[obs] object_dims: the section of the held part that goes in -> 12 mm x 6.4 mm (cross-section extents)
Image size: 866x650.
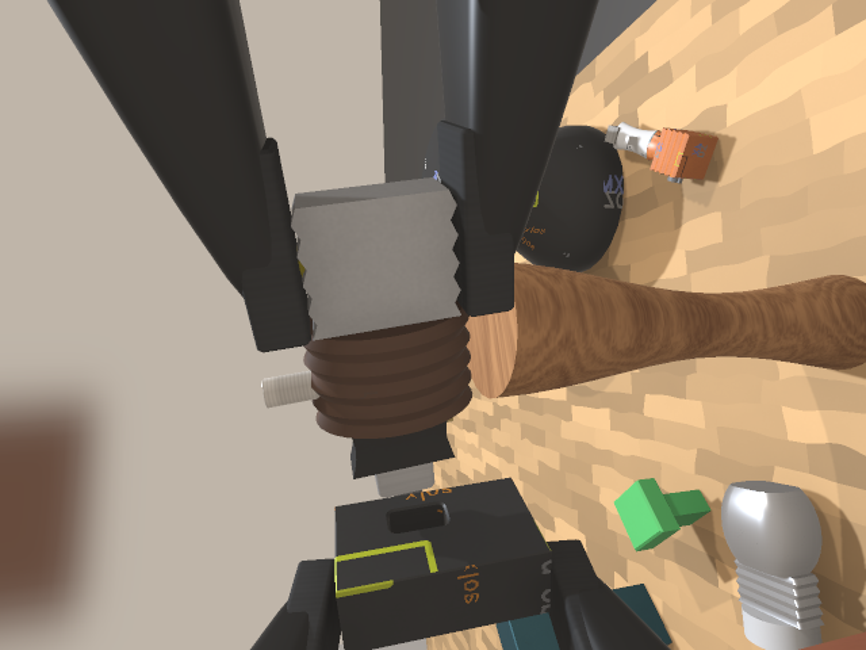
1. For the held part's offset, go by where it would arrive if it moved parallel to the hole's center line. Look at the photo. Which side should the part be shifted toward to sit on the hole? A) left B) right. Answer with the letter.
B
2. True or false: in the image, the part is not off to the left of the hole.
False
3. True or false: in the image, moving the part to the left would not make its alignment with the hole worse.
False
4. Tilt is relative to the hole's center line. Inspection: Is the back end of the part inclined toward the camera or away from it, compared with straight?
The back end is inclined 7° toward the camera.
